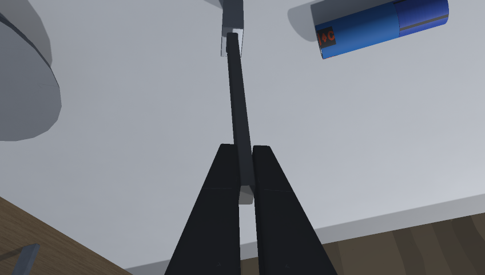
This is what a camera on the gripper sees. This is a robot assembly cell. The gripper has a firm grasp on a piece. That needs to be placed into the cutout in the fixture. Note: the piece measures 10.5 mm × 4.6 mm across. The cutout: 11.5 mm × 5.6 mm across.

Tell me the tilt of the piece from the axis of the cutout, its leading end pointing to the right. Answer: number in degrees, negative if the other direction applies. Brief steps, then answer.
Leading end at [232, 46]
50 mm back along its center line: [239, 121]
If it were straight, that would be at [231, 121]
The difference has a component of 8.1 px to the right
At about 2.68 px/mm, that's 8.1 / 2.68 = 3.0 mm
Its tail end leans asin(3.0 / 50) = 3° that way, so its leading end points to the left
So: -3
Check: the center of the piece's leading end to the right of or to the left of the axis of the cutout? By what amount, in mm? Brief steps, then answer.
Leading end at [232, 46], cutout at [231, 43]
Gap along the axis ≈ 7.7 mm
Pushed straight in, it lands at [232, 37]
Its miss has a component of 0.6 px to the right
Scale that way ≈ 2.05 px/mm
Offset = 0.6 / 2.05 = 0.3 mm
So: Right, 0.3 mm
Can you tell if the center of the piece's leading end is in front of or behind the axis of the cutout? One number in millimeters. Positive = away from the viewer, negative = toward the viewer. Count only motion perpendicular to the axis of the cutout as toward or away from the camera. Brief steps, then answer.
Leading end at [232, 46], cutout at [231, 43]
Gap along the axis ≈ 7.7 mm
Pushed straight in, it lands at [232, 37]
Its miss has a component of 5.5 px toward the viewer
Scale that way ≈ 1.82 px/mm
Offset = 5.5 / 1.82 = 3.0 mm
So: -3.0
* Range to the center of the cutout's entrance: 17.8 cm
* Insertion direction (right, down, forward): [-0.01, -0.74, 0.68]
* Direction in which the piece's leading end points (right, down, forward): [-0.07, -0.74, 0.67]
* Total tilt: 3 degrees
